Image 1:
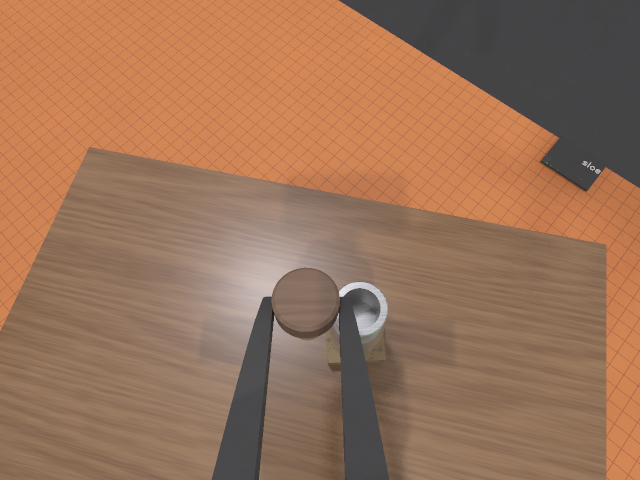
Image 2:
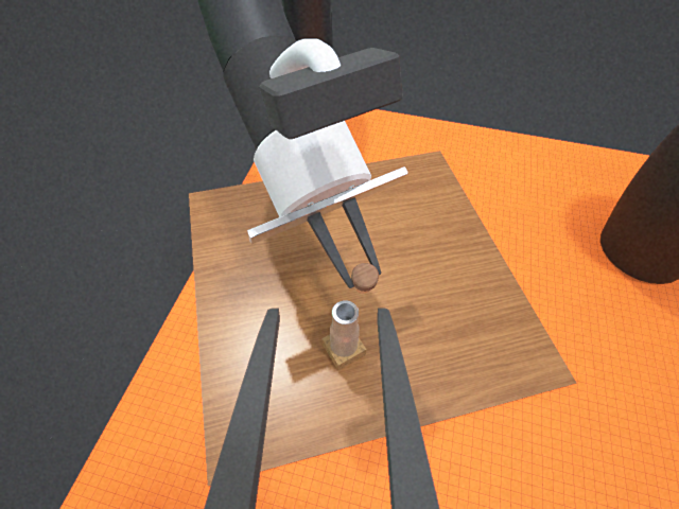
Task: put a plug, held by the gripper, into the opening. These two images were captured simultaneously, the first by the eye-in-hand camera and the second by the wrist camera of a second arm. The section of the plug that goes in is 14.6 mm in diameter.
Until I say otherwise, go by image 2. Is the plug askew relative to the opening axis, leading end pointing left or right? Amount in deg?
left, 3°
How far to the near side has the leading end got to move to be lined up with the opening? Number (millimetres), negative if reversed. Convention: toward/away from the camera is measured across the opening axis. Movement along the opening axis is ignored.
16.6
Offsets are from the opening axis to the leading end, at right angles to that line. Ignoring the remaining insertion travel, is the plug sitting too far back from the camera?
Yes.
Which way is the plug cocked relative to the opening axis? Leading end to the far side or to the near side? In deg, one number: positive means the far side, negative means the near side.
9
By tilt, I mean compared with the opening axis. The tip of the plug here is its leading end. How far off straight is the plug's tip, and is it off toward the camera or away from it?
9°, away from the camera
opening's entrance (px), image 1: [360, 308]
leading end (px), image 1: [307, 322]
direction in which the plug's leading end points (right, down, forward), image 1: [0.00, 0.50, 0.87]
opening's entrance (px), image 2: [345, 311]
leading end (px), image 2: [362, 286]
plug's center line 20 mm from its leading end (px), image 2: [364, 276]
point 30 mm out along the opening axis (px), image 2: [346, 292]
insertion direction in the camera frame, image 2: [-0.01, 0.58, 0.81]
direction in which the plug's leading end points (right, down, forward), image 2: [-0.05, 0.44, 0.90]
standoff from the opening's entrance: 13.5 mm
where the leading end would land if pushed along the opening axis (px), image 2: [361, 294]
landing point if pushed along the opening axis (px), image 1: [310, 328]
